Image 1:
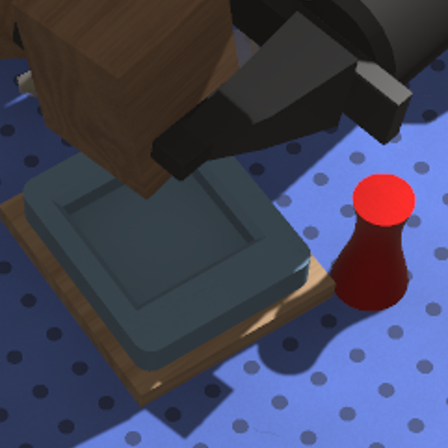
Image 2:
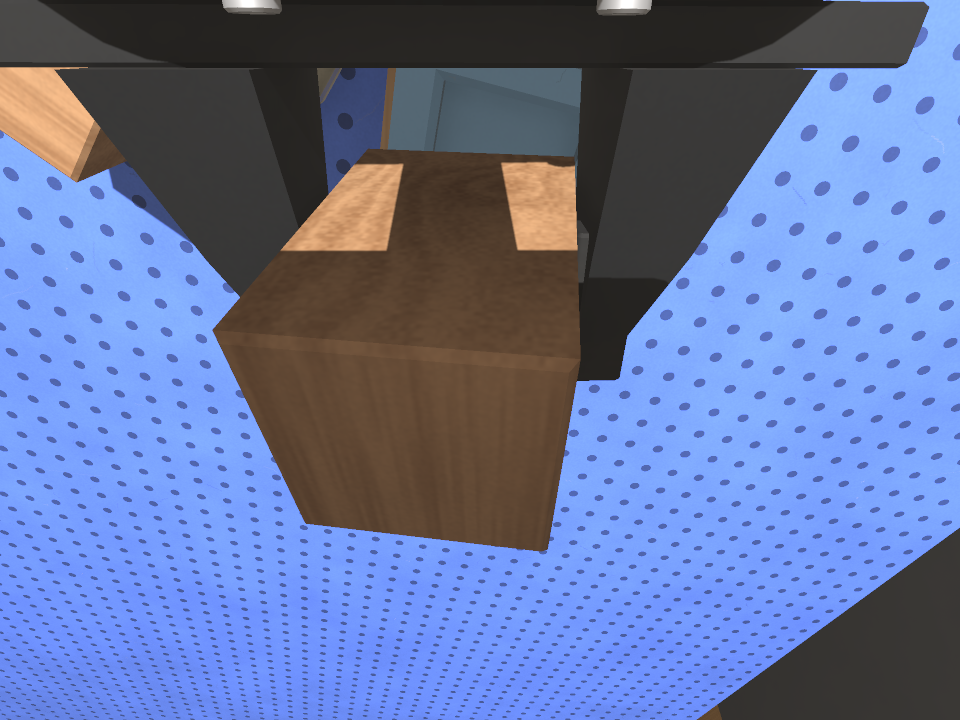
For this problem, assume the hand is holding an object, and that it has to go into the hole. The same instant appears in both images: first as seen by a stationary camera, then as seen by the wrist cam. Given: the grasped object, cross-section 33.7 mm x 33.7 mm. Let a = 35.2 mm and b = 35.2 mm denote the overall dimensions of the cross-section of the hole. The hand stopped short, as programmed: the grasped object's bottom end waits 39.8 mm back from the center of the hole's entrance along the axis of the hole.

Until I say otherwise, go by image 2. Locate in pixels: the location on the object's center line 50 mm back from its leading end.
[407, 464]

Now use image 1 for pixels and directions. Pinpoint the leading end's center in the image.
[144, 118]

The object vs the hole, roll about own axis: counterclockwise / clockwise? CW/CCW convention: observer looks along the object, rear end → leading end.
counterclockwise

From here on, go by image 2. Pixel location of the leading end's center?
[472, 244]

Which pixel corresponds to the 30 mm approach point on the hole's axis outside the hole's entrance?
[498, 222]

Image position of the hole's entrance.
[499, 178]

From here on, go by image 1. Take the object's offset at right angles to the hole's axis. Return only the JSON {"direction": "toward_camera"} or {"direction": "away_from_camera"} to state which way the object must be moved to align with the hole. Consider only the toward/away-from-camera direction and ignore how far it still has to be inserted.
{"direction": "toward_camera"}

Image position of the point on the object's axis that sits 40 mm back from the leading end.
[123, 16]

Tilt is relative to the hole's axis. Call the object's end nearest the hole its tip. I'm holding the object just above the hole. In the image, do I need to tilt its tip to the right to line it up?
No

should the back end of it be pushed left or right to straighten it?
right

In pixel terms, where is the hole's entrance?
[158, 218]

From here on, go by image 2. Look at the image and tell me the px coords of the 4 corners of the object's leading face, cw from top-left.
[375, 152], [568, 160], [550, 319], [398, 308]

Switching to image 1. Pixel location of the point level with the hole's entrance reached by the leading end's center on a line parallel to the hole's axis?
[143, 209]

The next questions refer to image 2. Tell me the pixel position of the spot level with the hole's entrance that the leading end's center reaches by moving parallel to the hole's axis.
[481, 179]

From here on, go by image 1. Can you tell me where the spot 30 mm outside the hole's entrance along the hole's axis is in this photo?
[159, 151]

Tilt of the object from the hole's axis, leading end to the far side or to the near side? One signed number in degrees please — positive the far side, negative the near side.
1

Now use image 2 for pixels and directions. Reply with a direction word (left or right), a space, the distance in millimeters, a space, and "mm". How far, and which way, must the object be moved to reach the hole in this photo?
right 5 mm

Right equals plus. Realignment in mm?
5 mm
